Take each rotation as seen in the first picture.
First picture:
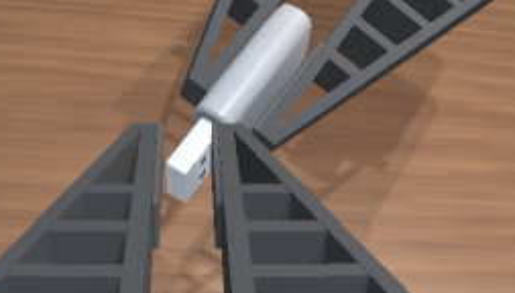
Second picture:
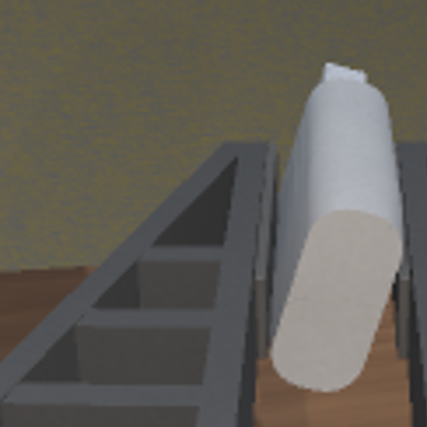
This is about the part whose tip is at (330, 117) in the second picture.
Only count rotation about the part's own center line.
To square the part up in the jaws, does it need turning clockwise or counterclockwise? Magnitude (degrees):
Clockwise, 17 degrees
